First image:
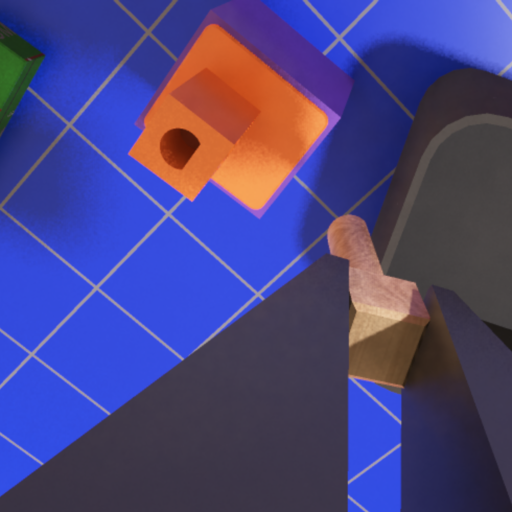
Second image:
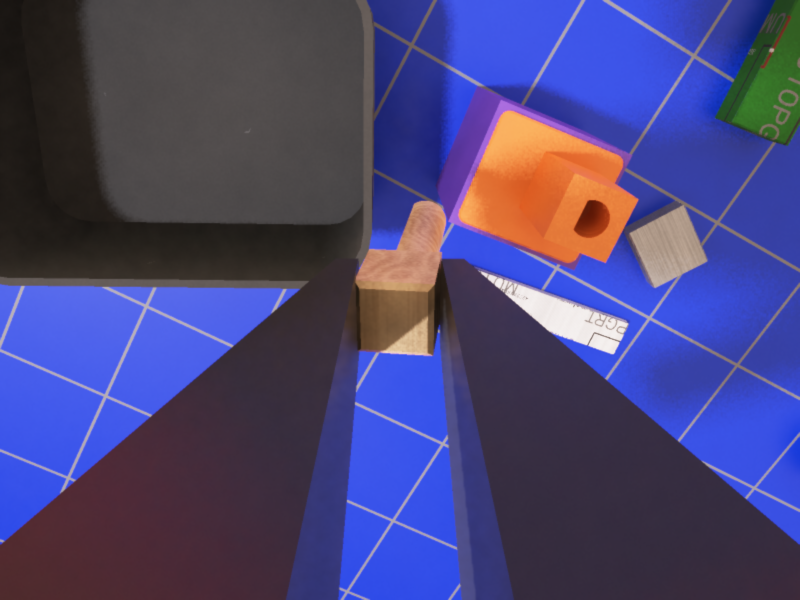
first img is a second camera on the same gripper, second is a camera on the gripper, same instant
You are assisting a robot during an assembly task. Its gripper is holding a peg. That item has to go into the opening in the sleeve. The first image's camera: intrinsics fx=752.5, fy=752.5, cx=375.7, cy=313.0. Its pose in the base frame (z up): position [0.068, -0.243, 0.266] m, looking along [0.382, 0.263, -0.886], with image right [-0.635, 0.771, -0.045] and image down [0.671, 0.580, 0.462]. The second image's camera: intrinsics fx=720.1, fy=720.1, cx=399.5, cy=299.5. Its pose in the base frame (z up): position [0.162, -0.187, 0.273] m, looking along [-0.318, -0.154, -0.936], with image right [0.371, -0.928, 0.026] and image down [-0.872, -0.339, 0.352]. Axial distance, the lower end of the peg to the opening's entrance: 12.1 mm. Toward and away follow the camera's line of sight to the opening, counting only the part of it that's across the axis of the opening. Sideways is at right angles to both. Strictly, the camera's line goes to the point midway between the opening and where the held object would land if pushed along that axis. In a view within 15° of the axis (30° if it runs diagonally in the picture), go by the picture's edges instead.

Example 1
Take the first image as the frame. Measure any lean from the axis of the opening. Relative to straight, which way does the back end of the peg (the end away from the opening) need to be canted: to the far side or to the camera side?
Far side
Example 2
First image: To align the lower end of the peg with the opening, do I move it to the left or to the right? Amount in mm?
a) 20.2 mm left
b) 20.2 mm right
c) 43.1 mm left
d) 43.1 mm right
c
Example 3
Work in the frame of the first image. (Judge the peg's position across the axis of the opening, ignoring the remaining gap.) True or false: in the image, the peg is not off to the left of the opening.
True
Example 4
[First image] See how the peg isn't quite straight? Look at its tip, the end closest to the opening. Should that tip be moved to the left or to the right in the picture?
Right
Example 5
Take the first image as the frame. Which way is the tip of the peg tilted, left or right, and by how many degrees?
Left, 7.9 degrees
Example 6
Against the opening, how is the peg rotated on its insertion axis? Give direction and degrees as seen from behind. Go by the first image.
Anticlockwise 21.9°
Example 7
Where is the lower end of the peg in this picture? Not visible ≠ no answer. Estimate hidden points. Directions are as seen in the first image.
[348, 234]
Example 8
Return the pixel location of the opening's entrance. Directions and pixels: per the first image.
[180, 149]
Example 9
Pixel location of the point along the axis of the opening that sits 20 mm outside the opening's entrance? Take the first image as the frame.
[155, 174]
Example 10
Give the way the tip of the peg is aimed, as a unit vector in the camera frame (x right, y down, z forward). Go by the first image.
[-0.13, -0.44, 0.89]
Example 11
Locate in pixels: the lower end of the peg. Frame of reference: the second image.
[425, 220]
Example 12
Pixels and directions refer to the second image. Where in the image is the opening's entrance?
[590, 219]
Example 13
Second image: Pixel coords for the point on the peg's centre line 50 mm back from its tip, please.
[397, 309]
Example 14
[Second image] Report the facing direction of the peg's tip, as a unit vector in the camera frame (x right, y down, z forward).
[0.13, -0.42, 0.90]
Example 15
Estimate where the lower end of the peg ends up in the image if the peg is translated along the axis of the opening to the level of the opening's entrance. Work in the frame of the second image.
[422, 208]
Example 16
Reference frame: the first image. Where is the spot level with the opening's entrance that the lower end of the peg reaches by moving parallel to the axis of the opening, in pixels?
[352, 216]
